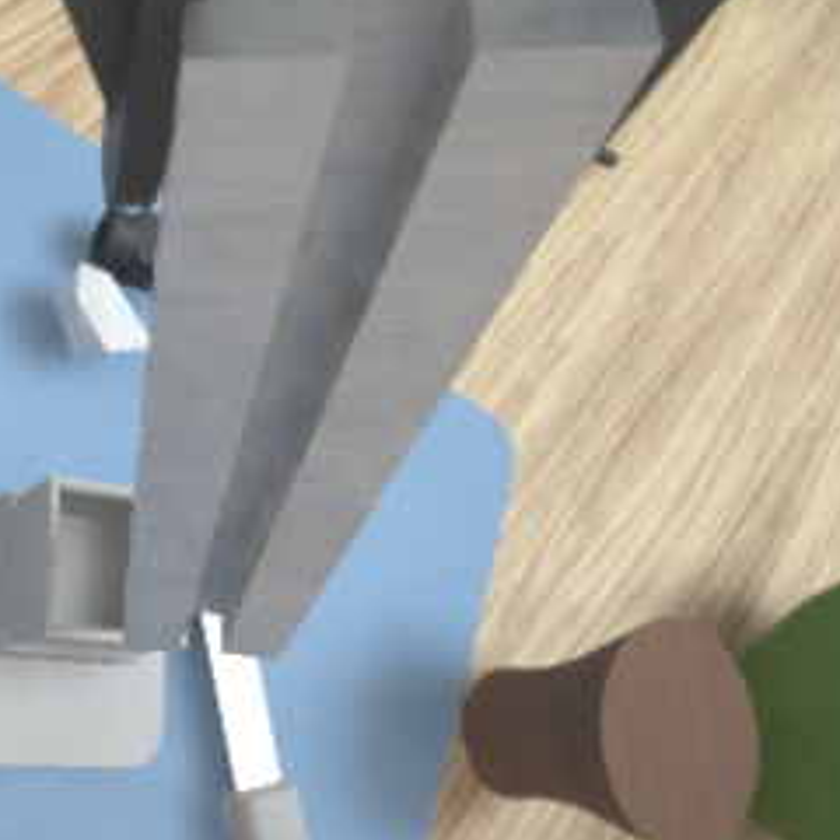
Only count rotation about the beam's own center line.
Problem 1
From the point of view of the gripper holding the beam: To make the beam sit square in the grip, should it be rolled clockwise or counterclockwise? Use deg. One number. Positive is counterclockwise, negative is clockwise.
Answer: 7

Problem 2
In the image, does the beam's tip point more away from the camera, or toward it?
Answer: away
